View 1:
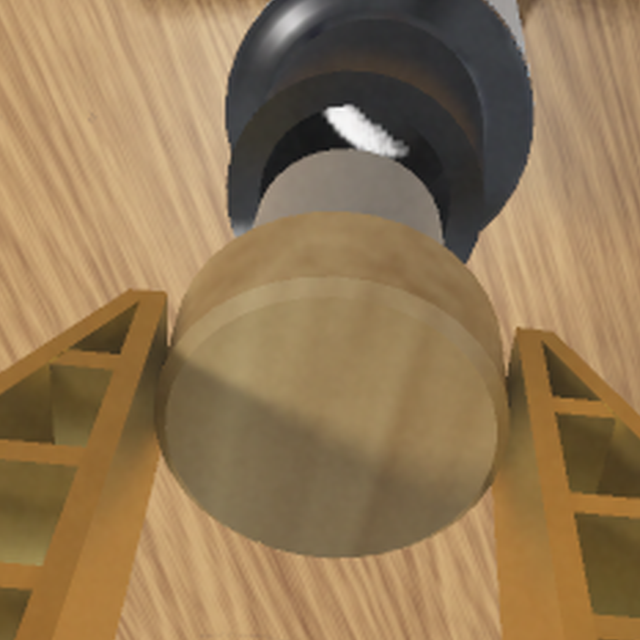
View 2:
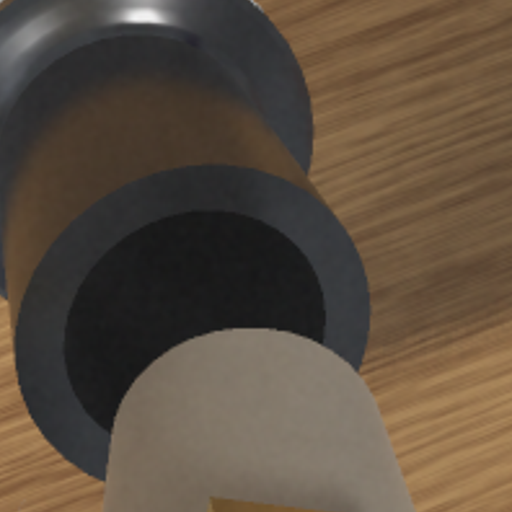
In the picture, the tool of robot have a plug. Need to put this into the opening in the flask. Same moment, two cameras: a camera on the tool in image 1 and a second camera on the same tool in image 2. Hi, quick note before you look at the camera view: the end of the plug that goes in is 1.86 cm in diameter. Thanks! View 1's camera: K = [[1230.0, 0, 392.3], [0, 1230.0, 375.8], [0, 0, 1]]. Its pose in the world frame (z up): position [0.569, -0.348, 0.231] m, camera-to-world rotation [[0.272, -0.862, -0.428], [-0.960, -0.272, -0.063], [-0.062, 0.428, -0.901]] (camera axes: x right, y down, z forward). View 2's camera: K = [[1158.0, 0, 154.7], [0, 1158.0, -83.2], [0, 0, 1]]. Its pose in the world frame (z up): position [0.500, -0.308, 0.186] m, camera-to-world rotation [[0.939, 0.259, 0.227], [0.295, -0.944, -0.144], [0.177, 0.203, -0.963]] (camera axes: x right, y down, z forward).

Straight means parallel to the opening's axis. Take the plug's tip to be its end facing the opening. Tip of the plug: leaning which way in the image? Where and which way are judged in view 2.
Right
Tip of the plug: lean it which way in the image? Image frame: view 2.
Left
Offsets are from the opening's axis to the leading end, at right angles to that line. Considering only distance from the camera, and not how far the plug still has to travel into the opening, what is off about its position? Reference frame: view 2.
It is too far from the camera
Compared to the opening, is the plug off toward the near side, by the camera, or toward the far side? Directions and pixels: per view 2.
Toward the far side, 0.7 mm.
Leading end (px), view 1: [348, 234]
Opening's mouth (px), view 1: [354, 201]
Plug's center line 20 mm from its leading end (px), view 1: [338, 357]
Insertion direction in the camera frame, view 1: [0.06, -0.43, 0.90]
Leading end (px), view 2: [247, 448]
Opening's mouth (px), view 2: [197, 334]
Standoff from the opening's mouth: 12.1 mm
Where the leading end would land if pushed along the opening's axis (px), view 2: [205, 341]
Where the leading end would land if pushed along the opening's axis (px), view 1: [359, 195]
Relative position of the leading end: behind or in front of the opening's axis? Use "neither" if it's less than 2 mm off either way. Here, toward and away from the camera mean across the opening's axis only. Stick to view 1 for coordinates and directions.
neither
